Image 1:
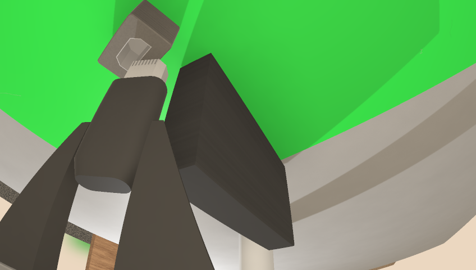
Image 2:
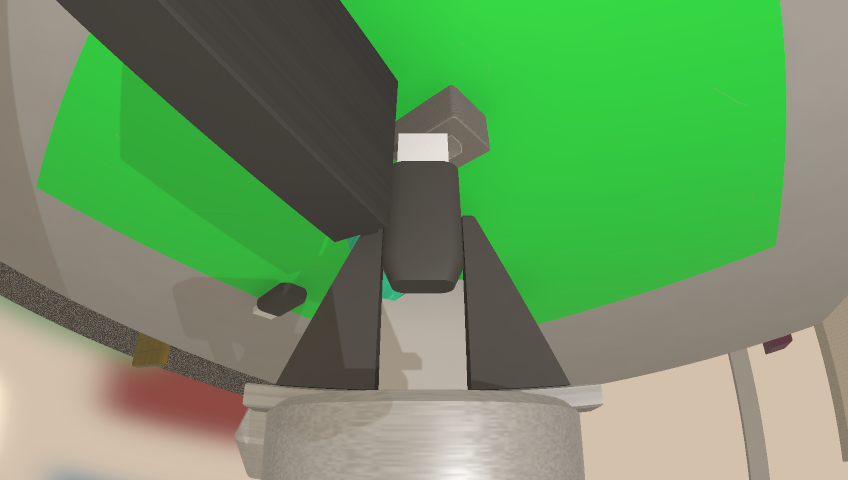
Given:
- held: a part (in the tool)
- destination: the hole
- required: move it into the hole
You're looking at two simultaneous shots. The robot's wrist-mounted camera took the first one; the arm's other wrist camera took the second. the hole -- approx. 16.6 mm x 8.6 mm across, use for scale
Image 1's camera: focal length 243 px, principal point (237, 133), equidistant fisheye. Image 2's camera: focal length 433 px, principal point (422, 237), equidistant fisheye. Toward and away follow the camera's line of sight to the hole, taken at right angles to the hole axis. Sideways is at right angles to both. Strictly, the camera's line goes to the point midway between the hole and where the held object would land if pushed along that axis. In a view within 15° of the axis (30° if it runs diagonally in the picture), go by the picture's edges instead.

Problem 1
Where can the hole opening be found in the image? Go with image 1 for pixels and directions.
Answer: (131, 54)
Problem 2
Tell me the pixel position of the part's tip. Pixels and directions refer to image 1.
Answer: (148, 67)
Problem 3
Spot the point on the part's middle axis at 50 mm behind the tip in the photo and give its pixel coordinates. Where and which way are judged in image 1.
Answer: (106, 171)
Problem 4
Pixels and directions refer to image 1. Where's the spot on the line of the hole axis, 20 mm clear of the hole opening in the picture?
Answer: (113, 83)
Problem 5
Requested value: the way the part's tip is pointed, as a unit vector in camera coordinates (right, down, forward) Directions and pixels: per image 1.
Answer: [-0.01, -0.75, 0.66]
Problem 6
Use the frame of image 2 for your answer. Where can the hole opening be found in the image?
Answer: (440, 153)
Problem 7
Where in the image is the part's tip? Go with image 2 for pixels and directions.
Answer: (422, 141)
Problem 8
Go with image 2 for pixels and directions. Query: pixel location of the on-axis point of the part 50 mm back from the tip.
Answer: (422, 272)
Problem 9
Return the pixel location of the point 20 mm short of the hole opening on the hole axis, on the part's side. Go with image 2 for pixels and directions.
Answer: (442, 197)
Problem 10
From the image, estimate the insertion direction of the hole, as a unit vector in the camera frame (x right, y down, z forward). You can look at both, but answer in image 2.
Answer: [0.00, -0.85, 0.53]
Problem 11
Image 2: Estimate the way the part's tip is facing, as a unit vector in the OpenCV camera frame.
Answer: [0.00, -0.85, 0.53]
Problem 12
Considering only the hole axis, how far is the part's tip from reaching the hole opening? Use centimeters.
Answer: 0.1 cm
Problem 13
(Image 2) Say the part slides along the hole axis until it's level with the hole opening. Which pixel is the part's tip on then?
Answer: (422, 139)
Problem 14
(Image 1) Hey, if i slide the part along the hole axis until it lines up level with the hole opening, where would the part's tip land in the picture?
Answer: (149, 66)
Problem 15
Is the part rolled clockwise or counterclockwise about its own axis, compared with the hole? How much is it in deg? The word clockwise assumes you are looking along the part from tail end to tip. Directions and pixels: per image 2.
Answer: Clockwise, 42 degrees
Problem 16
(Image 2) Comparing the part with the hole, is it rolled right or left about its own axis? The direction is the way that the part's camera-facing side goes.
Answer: Right
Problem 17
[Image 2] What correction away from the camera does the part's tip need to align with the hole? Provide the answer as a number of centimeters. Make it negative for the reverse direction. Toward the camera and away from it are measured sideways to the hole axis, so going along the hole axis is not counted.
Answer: 0.7
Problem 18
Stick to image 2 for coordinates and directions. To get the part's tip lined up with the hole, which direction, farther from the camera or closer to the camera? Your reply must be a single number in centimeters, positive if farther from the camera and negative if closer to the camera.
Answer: 0.7
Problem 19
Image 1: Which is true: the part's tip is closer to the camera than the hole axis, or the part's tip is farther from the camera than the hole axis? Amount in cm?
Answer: Farther, 0.1 cm
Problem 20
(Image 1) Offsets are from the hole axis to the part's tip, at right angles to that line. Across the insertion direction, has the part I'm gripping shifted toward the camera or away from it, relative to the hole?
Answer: It has shifted away from the camera.
